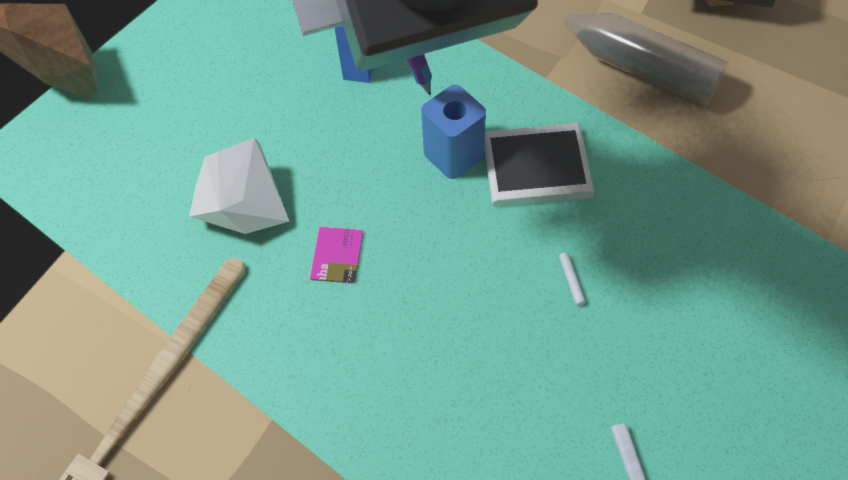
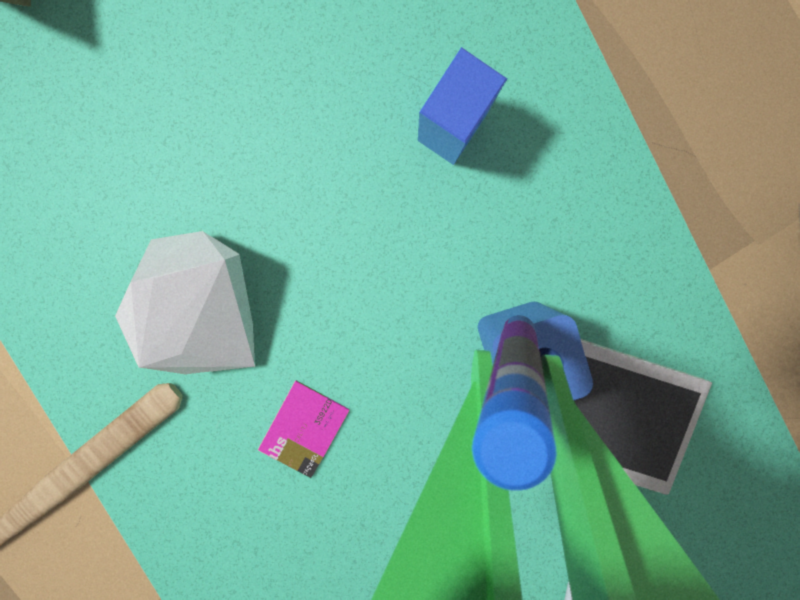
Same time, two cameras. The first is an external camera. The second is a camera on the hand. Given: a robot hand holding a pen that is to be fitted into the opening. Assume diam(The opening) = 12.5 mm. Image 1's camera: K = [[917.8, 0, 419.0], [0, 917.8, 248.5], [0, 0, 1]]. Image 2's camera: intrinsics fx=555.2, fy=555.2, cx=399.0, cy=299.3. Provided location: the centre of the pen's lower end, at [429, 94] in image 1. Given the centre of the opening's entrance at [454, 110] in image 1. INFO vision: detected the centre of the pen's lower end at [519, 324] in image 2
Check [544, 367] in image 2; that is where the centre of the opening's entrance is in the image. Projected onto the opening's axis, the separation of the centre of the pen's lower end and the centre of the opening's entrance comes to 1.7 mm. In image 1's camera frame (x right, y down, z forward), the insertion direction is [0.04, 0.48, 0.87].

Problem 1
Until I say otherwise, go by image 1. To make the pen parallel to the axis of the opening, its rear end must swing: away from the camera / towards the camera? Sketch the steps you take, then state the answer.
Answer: Leading end at [429, 94]
30 mm back along its center line: [417, 61]
If it were straight, that would be at [428, 57]
The difference has a component of 2.5 px towards the camera
At about 1.54 px/mm, that's 2.5 / 1.54 = 1.6 mm
Its rear end leans asin(1.6 / 30) = 3° that way, so its leading end points away from the camera
Answer: away

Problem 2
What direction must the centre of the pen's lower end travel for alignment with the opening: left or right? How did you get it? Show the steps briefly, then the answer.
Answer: Leading end at [429, 94], opening at [454, 110]
Gap along the axis ≈ 1.7 mm
Pushed straight in, it lands at [430, 96]
Its miss has a component of 24.5 px left
Scale that way ≈ 1.88 px/mm
Offset = 24.5 / 1.88 = 13.0 mm
Answer: right

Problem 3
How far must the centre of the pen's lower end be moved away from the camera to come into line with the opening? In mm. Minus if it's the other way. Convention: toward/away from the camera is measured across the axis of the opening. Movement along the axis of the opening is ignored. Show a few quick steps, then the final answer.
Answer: Image 1: leading end at [429, 94], opening at [454, 110]
Image 2: leading end at [519, 324], opening at [544, 367]
Let g be the gap along the axis, d the offset away from image 1's camera, and s the offset to the right in image 1
s ≈ -13.0 mm
In image 1 it looks 8.4 mm out along the axis: 0.61 g + 0.79 d + 0.02 s = 8.4
In image 2 it looks -4.2 mm across the axis (down is positive): -0.93 d - 0.36 s = -4.2
Solving: g = 1.8 mm, d = 9.5 mm
Answer: -9.5

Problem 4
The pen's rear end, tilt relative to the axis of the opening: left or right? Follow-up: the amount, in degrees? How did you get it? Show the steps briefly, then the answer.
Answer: Leading end at [429, 94]
30 mm back along its center line: [417, 61]
If it were straight, that would be at [428, 57]
The difference has a component of 11.1 px left
At about 1.98 px/mm, that's 11.1 / 1.98 = 5.6 mm
Its rear end leans asin(5.6 / 30) = 11° that way, so its leading end points right
Answer: left, 11°
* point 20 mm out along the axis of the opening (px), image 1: [454, 86]
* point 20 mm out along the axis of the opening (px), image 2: [561, 383]
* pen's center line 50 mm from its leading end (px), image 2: [518, 352]
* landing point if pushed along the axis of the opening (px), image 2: [518, 323]
